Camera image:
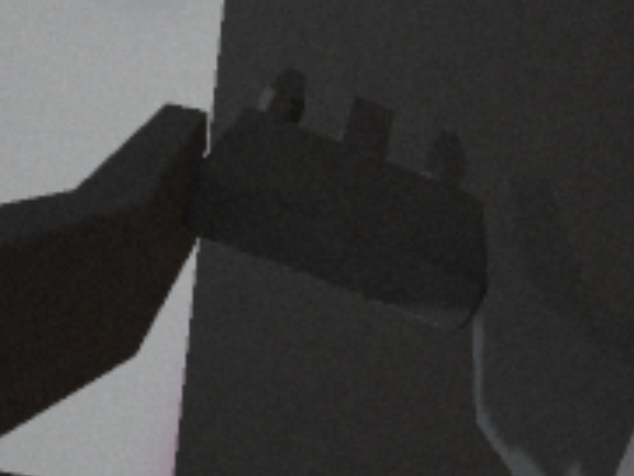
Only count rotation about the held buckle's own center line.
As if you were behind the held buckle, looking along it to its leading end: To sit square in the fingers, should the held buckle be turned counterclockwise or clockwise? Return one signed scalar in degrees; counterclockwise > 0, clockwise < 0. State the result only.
+11
